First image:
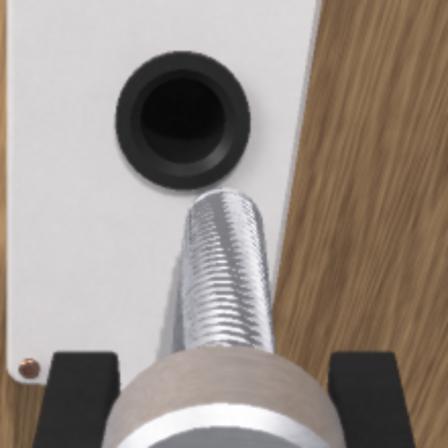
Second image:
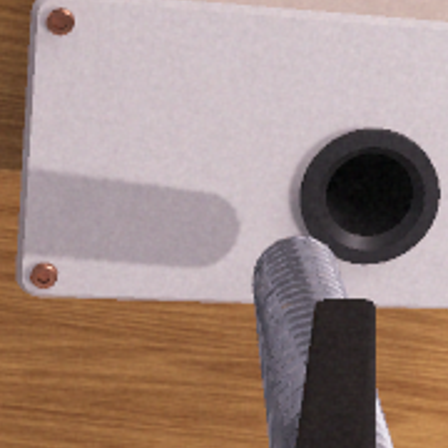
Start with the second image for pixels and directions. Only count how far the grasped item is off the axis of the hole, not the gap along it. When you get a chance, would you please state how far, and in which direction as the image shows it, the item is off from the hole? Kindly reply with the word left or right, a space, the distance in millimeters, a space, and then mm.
left 18 mm
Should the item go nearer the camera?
Yes
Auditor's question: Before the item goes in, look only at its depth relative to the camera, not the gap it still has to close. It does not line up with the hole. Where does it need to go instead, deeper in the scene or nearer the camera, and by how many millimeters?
Nearer the camera, 3 mm
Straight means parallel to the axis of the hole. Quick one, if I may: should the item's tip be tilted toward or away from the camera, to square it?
Toward
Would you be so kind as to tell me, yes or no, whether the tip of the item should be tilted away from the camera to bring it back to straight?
No
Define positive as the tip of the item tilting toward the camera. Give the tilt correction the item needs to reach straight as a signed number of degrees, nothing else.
3.0
